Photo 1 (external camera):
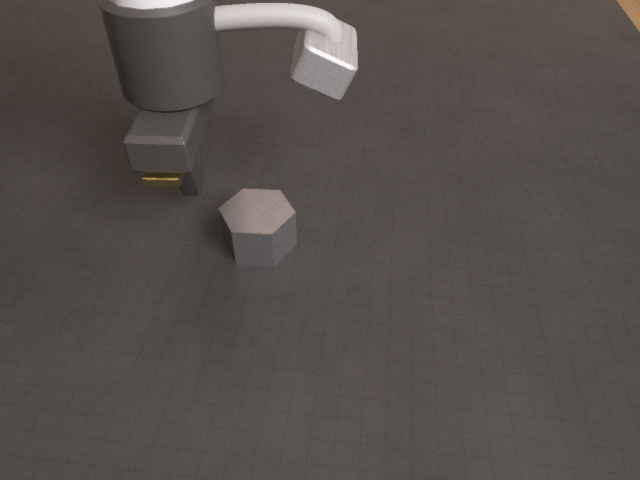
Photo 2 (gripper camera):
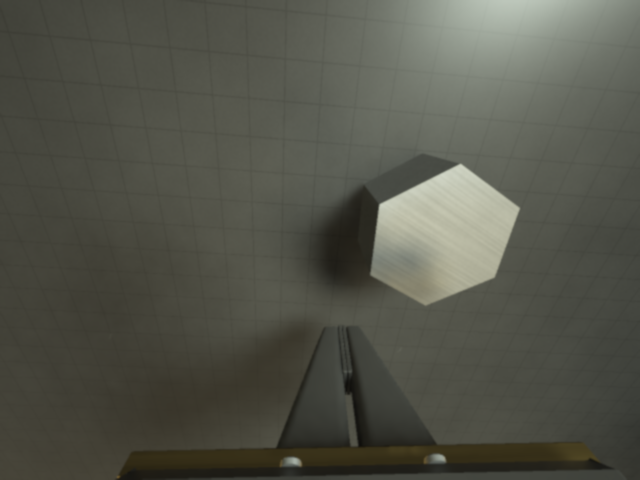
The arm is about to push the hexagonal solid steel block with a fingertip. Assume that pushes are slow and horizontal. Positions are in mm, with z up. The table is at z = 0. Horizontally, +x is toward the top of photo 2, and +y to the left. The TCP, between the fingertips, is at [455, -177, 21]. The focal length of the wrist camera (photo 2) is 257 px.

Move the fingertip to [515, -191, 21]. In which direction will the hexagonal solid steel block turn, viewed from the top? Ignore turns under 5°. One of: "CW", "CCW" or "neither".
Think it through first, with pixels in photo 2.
The push goes from [341, 336] to [388, 206].
In photo 2, it goes mostly up.
The center of mass is at [423, 227]. Projected to the push's height, it's at [430, 233].
The push's line passes left of the center of mass.
Pushing up, left of the center of mass, turns it clockwise.
Answer: CW

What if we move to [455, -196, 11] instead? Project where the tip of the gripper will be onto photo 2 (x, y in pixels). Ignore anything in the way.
[379, 319]

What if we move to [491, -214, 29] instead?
[449, 276]

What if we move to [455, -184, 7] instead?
[353, 314]
